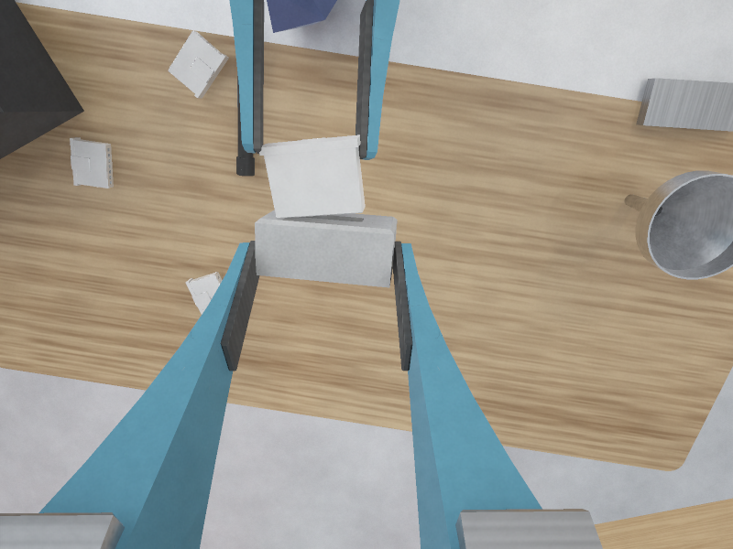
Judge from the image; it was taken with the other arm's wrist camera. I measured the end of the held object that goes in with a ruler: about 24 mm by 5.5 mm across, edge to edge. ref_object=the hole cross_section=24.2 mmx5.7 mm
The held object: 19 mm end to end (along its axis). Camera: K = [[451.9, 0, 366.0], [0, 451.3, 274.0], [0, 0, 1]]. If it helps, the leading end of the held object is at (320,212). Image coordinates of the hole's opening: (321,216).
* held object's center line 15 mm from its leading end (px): (312,157)
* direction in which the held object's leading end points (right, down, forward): [0.11, 0.90, 0.43]
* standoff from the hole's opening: 2 mm
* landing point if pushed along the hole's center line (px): (320,220)
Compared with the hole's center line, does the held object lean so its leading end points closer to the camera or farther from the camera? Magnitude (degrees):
farther, 6°
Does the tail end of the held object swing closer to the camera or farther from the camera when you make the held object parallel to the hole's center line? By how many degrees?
farther, 6°
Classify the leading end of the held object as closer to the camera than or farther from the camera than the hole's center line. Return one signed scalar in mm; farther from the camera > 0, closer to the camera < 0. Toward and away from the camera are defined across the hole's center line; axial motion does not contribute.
-5
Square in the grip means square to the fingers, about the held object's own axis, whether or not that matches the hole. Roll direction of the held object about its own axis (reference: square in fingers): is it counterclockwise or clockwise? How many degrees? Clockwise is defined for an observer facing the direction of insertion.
clockwise, 16°
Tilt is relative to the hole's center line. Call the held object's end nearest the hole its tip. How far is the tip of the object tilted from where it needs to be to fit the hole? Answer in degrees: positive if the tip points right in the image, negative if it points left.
+10°
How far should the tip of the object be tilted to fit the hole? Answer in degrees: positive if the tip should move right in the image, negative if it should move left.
-10°
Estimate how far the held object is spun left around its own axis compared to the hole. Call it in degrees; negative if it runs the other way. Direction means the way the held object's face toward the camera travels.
+1
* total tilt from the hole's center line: 12°
